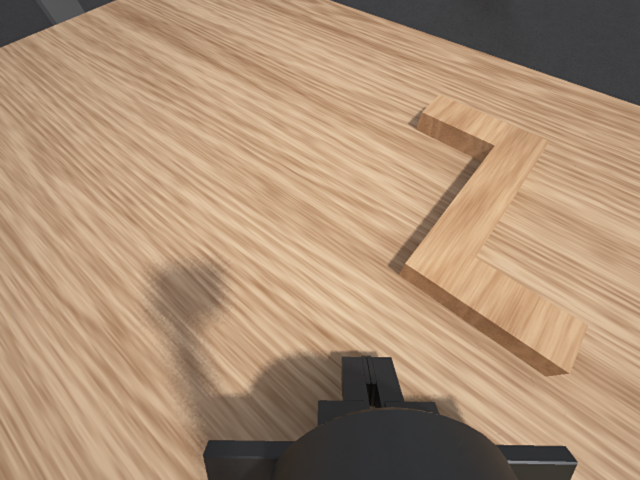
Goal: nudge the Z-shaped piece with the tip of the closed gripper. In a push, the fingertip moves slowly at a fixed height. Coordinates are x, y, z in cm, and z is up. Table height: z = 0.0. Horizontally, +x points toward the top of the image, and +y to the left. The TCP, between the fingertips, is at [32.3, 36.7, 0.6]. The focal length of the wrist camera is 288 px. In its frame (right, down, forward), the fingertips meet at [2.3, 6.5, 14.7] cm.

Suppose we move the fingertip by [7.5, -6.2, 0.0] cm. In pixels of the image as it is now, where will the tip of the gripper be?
[453, 237]

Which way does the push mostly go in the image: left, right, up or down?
up

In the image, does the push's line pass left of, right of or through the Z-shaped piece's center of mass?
Through it

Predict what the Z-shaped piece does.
It slides along with almost no turn.
